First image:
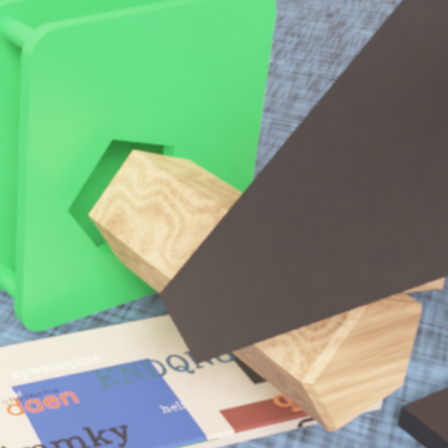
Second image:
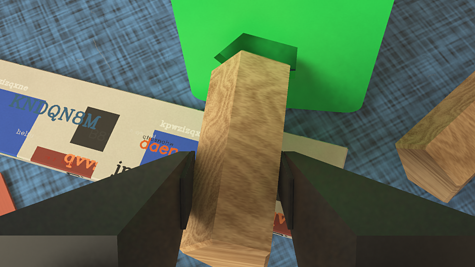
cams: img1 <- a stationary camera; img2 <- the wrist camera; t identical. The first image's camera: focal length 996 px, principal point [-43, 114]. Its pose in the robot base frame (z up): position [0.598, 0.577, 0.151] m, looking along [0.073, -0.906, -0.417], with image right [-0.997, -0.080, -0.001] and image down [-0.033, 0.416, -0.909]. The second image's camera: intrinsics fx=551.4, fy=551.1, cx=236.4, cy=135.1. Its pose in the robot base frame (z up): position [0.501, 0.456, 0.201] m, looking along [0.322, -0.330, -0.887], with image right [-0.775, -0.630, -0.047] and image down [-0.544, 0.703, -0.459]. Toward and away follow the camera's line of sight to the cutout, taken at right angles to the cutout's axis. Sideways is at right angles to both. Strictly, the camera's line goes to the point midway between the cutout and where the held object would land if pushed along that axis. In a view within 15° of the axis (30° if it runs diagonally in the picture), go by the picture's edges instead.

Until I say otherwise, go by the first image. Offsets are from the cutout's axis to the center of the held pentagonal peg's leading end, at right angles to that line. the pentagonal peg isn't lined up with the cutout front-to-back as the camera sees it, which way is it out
forward, toward the camera
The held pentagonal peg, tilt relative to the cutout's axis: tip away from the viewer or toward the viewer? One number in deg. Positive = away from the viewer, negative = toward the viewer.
1
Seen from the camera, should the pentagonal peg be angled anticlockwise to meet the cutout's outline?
Yes
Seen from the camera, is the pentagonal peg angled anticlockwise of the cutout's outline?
No
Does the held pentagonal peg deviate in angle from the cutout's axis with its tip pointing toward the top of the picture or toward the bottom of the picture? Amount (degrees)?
0°
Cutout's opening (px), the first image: [125, 194]
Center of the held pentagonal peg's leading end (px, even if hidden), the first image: [139, 200]
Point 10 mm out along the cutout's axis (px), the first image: [151, 212]
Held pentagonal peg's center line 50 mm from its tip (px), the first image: [295, 312]
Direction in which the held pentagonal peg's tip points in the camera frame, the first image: [-0.45, -0.36, 0.82]
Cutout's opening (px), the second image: [259, 60]
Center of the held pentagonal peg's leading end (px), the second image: [254, 73]
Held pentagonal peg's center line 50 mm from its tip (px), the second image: [235, 203]
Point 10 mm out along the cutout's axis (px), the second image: [256, 83]
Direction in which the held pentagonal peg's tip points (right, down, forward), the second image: [0.13, -0.88, 0.46]
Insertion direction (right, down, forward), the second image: [0.12, -0.88, 0.45]
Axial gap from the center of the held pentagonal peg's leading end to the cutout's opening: 6.7 mm
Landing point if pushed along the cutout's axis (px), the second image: [256, 57]
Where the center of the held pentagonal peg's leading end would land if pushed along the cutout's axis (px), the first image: [122, 188]
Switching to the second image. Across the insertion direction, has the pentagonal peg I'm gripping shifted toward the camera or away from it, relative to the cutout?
It has shifted toward the camera.
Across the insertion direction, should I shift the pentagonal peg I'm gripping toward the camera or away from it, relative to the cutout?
I should shift it away from the camera.
